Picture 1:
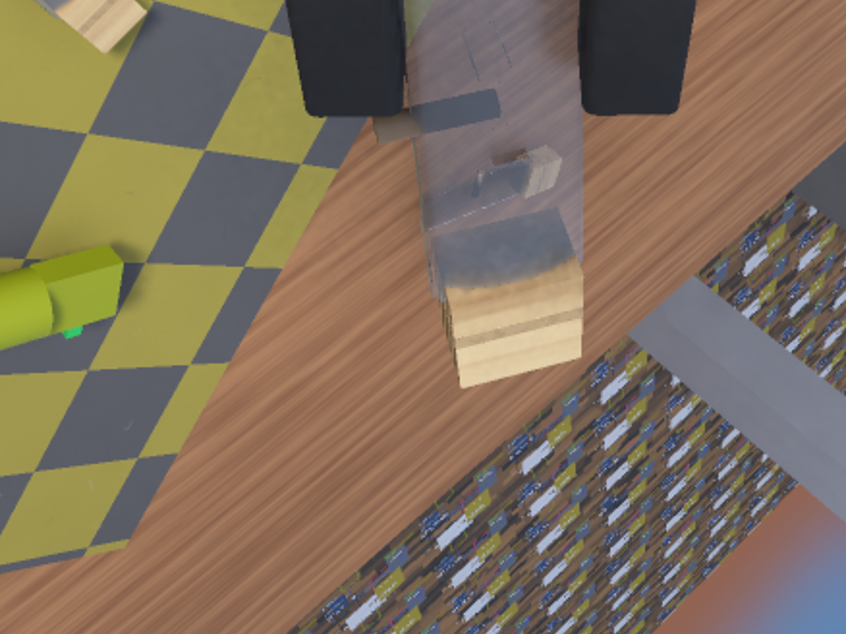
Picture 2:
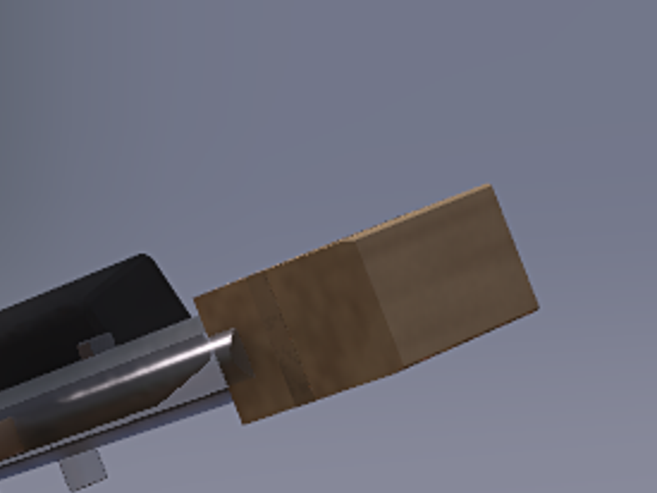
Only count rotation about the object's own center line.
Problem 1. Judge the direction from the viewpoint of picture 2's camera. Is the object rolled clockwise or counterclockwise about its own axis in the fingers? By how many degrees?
15° clockwise
